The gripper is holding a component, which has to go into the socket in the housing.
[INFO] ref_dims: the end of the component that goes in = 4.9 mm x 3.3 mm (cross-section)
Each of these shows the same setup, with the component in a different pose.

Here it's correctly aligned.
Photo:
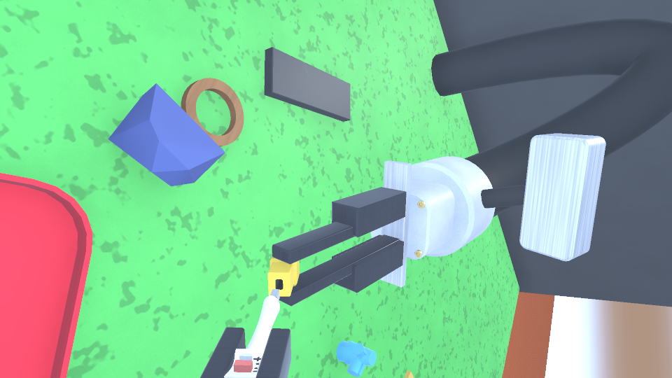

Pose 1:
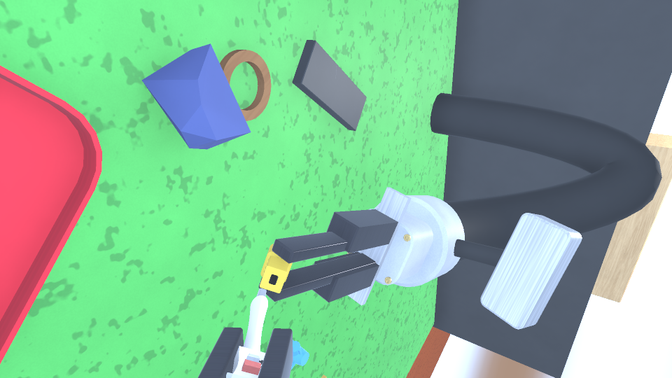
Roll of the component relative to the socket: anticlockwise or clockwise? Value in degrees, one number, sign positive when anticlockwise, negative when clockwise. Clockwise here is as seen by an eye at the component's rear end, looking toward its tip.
-1
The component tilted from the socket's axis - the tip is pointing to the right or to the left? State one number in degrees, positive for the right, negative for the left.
-3
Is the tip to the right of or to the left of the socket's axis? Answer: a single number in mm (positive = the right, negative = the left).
-3.5
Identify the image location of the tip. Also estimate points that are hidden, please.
[261, 293]
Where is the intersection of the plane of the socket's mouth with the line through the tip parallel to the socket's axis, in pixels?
[265, 279]
